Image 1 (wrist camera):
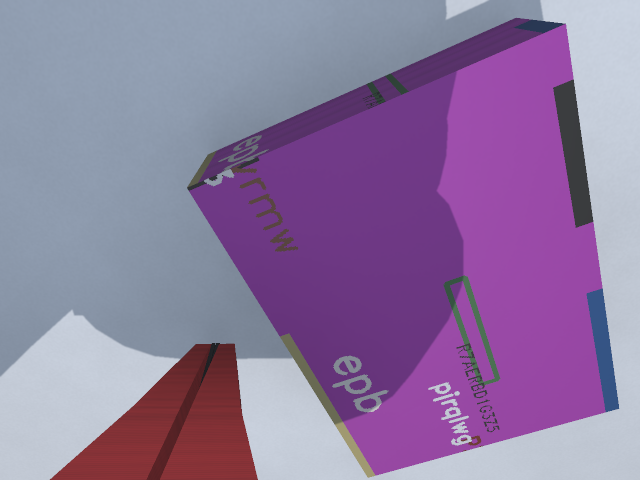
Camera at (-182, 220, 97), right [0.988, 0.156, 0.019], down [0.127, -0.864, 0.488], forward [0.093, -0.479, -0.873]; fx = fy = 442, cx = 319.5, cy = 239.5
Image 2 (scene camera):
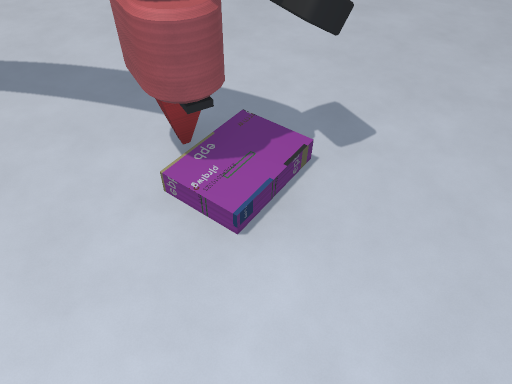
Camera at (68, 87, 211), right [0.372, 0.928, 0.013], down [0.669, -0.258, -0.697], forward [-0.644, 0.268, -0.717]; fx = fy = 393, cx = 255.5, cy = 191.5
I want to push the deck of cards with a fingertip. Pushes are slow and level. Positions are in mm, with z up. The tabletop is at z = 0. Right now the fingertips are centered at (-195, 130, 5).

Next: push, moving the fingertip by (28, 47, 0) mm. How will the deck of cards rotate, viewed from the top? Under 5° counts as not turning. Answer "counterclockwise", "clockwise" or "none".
clockwise

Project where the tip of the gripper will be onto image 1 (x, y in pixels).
(349, 211)
